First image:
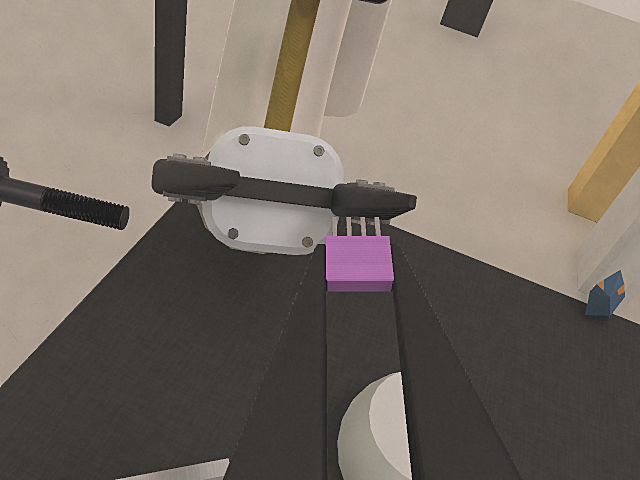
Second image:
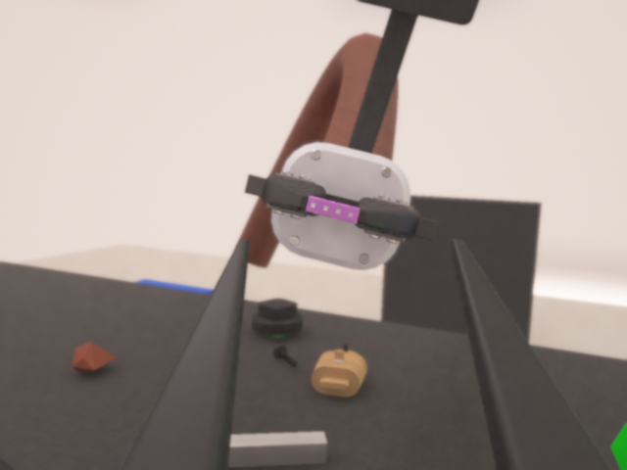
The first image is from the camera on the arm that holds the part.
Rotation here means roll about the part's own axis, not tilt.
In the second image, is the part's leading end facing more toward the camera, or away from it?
Toward
